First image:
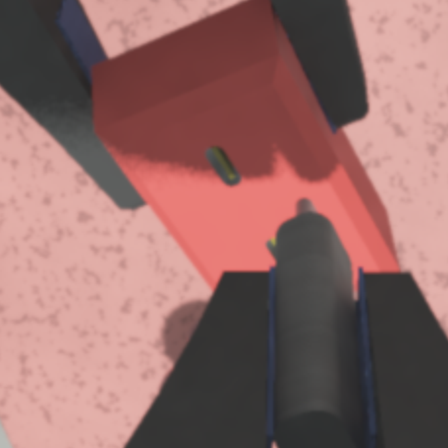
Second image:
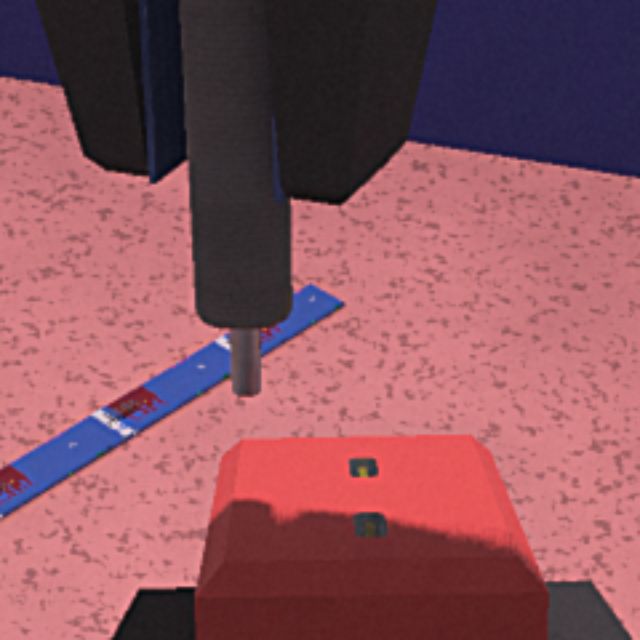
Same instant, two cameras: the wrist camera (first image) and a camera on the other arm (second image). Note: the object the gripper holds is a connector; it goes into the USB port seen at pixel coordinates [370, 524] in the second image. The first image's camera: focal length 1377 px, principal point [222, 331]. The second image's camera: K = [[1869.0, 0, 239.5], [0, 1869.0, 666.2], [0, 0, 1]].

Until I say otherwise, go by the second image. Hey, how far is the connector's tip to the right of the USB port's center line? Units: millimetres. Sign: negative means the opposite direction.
-10.2

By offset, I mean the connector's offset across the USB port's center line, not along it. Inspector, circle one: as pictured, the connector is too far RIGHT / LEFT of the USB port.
Left

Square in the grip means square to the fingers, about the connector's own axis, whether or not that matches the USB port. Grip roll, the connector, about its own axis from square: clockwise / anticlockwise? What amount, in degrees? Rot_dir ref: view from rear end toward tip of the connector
25 degrees anticlockwise

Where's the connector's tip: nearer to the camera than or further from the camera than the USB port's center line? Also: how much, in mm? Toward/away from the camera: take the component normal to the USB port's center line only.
4.2 mm further

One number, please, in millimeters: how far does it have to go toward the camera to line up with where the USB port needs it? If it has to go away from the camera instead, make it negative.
+4.2 mm

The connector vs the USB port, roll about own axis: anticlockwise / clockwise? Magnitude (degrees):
1 degree anticlockwise

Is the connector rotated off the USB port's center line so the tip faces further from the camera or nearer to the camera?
further

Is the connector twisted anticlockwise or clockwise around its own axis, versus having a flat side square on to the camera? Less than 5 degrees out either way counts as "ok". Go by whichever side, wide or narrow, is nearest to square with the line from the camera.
ok
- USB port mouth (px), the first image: [223, 167]
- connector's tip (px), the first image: [313, 221]
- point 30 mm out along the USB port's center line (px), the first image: [244, 332]
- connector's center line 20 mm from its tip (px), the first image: [315, 306]
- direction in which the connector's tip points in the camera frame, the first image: [0.04, -0.58, 0.81]
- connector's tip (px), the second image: [246, 376]
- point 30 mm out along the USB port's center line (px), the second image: [368, 157]
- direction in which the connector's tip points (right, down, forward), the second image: [0.03, 0.81, 0.59]
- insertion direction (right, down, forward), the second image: [0.03, 0.94, 0.33]
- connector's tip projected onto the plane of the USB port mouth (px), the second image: [250, 514]
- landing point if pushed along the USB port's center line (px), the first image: [302, 159]
